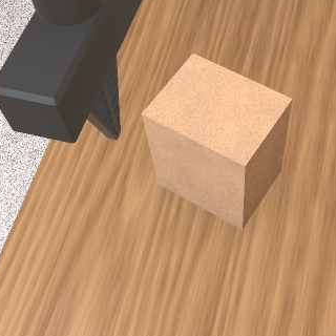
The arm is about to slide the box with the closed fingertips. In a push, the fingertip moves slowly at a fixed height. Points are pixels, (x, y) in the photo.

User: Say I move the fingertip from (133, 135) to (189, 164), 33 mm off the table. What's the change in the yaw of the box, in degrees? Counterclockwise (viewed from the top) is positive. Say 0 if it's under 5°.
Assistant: 18
